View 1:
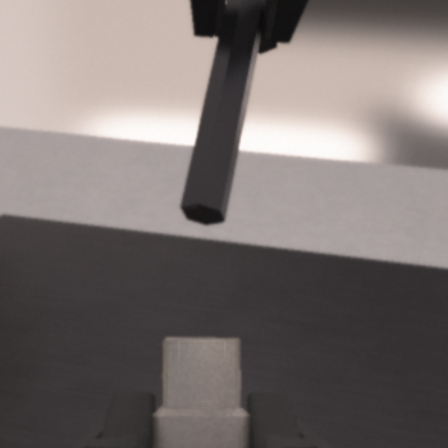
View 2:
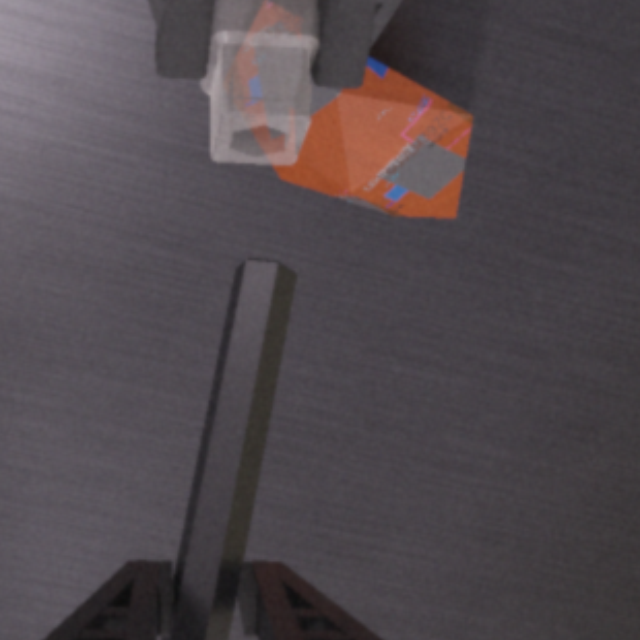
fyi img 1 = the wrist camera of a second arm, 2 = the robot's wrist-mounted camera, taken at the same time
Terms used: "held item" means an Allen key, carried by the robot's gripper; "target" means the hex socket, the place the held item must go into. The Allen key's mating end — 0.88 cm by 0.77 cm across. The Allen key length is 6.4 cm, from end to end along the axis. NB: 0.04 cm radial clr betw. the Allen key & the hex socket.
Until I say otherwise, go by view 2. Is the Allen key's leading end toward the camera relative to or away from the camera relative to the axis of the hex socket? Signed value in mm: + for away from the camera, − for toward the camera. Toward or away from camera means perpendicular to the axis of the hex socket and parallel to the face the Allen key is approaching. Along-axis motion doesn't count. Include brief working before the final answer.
View 2: leading end at (267, 267), hex socket at (259, 141)
View 1: leading end at (202, 217), hex socket at (201, 341)
Let g be the gap along the axis, d the offset away from view 2's camera, and s the offset to the right in view 2
s ≈ 0.8 mm
In view 2 it looks 17.3 mm out along the axis: 0.87 g + 0.49 d = 17.3
In view 1 it looks 22.5 mm out along the axis: 1.0 g - 0.08 d + 0.01 s = 22.5
Solving: g = 22.2 mm, d = -4.1 mm
=> -4.1
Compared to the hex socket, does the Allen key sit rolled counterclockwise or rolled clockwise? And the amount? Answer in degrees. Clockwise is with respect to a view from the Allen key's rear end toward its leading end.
clockwise, 12°
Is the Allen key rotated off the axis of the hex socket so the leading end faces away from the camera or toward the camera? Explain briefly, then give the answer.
If it were straight, the Allen key would be seen about 66° from end-on
It's seen about 70° from end-on
Its rear end leans 70 - 66 = 4° away from the camera, so its leading end points toward the camera
=> toward
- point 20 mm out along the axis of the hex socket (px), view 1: (202, 235)
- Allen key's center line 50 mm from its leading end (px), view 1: (247, 3)
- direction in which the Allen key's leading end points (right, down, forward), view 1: [-0.18, 0.94, -0.30]
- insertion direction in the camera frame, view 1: [0.00, 0.98, -0.22]
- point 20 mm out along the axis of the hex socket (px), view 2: (261, 265)
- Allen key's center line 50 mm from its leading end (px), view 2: (197, 625)
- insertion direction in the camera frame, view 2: [0.01, -0.95, 0.30]
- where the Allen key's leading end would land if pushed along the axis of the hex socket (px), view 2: (265, 126)
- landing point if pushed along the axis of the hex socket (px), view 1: (201, 339)
